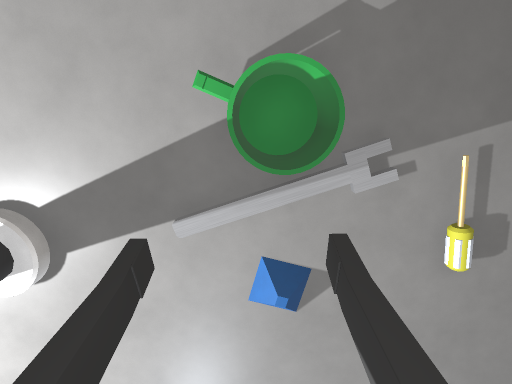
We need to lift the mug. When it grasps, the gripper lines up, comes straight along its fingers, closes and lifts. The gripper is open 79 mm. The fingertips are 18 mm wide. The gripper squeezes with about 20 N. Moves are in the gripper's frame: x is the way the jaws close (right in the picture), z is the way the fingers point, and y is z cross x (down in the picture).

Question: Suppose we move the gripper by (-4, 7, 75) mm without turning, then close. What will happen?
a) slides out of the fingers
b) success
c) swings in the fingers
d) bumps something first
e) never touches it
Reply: e
